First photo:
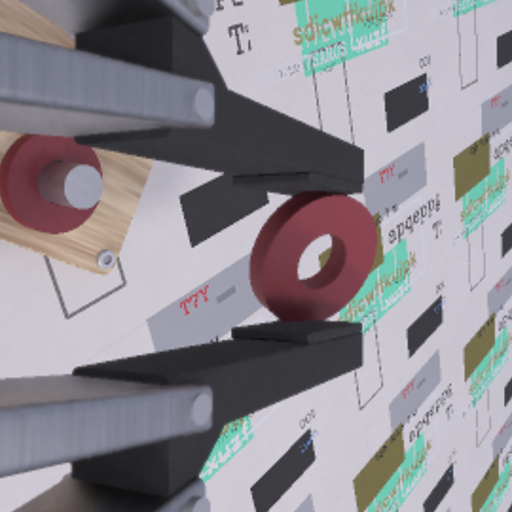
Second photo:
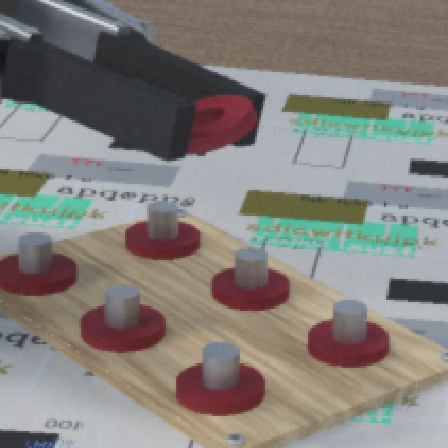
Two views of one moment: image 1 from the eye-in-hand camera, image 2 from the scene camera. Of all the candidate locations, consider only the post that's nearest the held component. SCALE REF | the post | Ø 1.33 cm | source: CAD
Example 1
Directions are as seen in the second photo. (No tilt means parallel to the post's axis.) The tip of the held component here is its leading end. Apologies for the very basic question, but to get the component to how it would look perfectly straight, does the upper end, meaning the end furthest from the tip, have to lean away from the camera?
Yes
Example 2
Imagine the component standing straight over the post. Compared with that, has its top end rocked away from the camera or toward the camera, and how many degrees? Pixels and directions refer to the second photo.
Toward the camera, 4 degrees.
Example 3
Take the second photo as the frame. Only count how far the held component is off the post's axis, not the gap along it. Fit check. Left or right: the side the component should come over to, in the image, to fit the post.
Right
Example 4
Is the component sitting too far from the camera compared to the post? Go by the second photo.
No
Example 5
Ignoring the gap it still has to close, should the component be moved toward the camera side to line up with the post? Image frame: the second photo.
No
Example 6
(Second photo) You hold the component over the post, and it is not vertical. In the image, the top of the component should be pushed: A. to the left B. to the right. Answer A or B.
B
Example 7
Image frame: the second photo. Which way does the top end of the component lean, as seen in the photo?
Left
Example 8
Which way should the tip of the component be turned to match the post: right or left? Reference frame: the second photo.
Left
